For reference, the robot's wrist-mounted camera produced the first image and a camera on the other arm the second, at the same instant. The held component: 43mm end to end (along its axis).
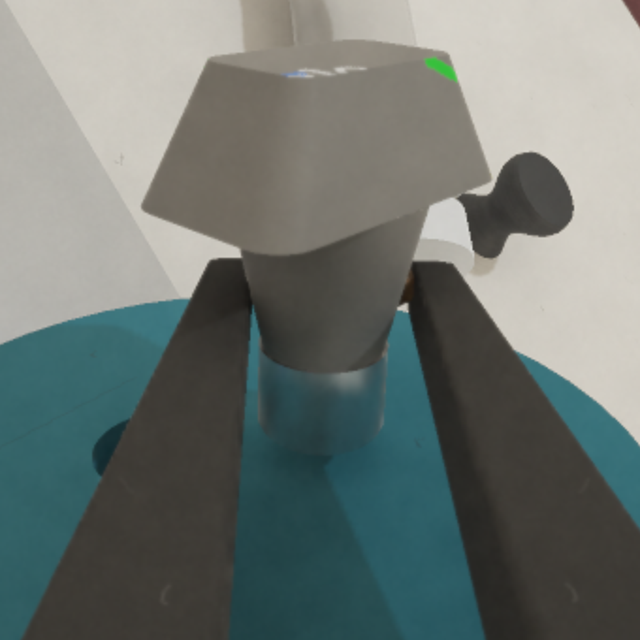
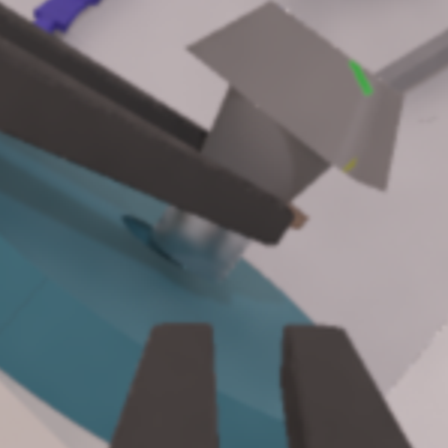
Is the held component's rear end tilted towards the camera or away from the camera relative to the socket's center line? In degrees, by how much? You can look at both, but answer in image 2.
0.0°
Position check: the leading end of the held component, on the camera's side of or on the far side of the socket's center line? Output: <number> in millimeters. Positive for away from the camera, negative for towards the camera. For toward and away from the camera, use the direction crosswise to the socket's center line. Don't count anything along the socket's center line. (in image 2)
-18
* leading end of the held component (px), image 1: [320, 420]
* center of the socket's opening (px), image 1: [164, 449]
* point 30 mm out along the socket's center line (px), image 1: [158, 208]
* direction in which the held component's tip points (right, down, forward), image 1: [-0.04, 0.95, 0.31]
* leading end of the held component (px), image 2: [186, 257]
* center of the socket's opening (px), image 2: [160, 242]
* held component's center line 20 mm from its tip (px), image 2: [256, 161]
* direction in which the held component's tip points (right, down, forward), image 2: [-0.58, 0.79, 0.18]
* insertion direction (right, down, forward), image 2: [-0.58, 0.79, 0.18]
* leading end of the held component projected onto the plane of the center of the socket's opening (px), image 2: [170, 278]
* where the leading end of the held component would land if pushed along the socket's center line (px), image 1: [319, 453]
